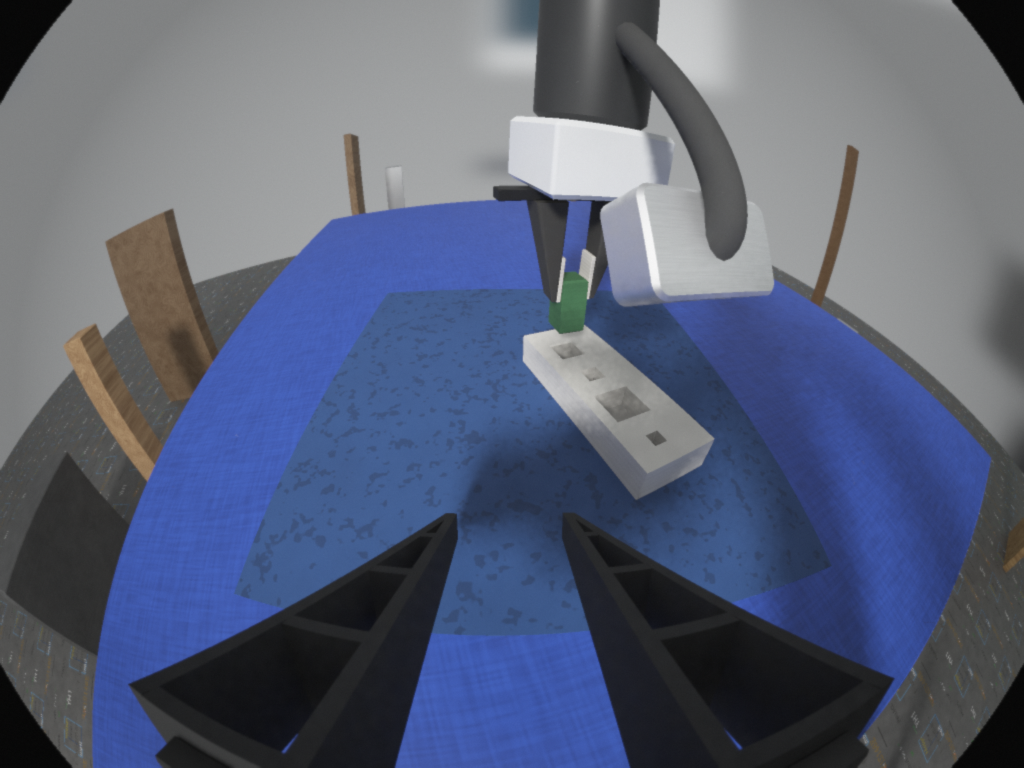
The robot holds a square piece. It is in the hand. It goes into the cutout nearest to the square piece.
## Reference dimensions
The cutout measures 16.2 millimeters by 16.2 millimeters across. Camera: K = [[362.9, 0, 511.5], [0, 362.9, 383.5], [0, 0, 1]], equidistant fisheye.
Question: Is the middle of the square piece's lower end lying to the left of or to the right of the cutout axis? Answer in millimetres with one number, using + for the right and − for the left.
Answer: -2.6
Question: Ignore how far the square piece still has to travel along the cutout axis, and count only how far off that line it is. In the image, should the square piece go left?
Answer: No
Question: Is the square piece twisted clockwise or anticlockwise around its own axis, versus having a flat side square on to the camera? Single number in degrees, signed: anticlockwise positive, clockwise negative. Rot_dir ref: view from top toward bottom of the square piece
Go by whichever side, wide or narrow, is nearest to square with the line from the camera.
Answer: 28
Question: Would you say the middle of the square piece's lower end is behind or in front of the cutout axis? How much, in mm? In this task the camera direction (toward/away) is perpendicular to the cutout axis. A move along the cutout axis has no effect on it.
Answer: 4.5 mm in front
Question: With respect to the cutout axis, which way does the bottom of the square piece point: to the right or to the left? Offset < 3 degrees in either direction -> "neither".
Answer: neither
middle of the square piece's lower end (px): [565, 327]
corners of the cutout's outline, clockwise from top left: [550, 345], [571, 341], [584, 353], [562, 358]
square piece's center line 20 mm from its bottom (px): [568, 297]
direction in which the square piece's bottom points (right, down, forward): [-0.01, 0.80, 0.60]
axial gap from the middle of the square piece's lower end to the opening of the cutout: 18.2 mm
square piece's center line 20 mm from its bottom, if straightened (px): [568, 297]
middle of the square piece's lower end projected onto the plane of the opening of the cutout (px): [563, 352]
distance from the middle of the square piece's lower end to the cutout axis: 5.3 mm
